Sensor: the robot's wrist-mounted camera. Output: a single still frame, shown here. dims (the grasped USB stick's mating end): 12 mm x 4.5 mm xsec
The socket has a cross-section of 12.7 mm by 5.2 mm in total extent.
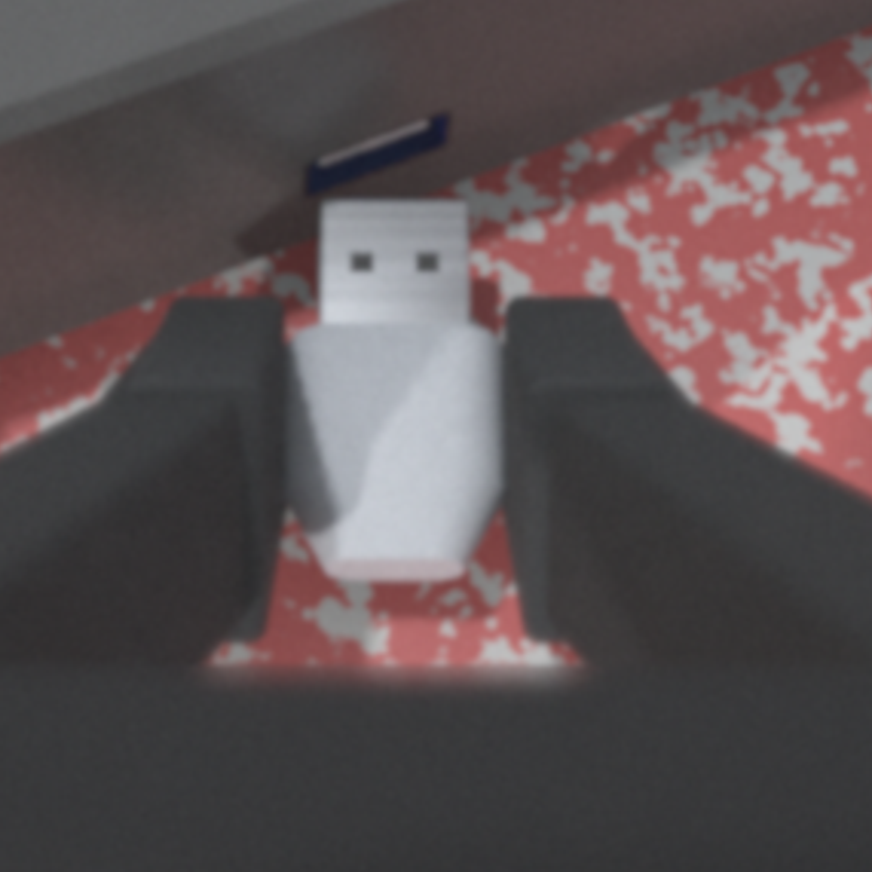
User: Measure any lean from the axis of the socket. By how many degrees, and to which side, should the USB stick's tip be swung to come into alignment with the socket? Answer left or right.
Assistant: 24 degrees, left
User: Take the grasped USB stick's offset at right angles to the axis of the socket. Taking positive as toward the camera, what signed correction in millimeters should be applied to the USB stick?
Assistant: +1 mm
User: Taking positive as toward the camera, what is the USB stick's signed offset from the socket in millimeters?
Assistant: -1 mm
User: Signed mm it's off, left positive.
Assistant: 1 mm
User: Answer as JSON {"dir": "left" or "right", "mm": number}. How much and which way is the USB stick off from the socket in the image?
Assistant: {"dir": "left", "mm": 1}
